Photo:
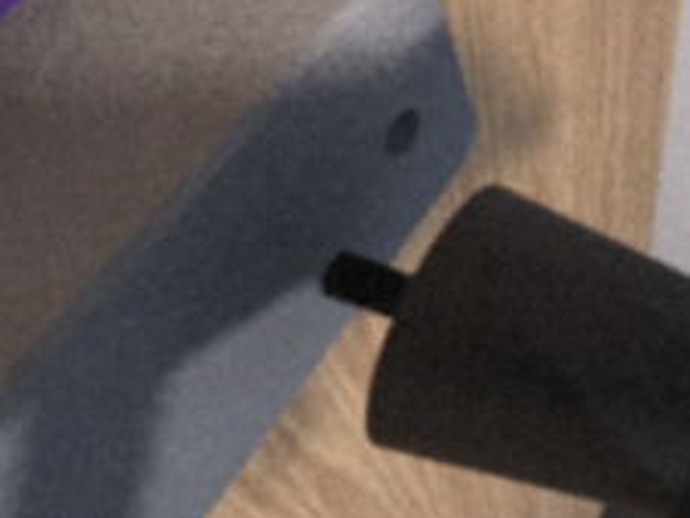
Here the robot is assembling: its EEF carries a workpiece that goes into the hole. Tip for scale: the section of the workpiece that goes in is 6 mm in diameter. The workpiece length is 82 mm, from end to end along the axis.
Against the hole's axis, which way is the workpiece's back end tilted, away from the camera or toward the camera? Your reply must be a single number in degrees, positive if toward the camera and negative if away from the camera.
-4

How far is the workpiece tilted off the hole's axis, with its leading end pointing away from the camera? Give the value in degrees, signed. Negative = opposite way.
-4

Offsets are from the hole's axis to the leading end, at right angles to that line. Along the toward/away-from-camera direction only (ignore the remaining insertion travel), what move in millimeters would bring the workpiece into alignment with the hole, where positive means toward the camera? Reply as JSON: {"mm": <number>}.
{"mm": -4.7}

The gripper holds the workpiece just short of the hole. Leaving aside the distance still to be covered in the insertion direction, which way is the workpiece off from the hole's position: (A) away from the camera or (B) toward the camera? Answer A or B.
B

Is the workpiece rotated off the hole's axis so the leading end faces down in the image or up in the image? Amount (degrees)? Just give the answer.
Down, 3°

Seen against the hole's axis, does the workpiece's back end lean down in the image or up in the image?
Up

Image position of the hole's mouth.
[402, 134]

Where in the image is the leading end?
[335, 272]

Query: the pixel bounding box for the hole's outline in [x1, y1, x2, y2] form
[384, 108, 419, 159]

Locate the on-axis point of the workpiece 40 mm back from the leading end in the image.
[671, 394]

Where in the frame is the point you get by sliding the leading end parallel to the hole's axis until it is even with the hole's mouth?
[308, 260]
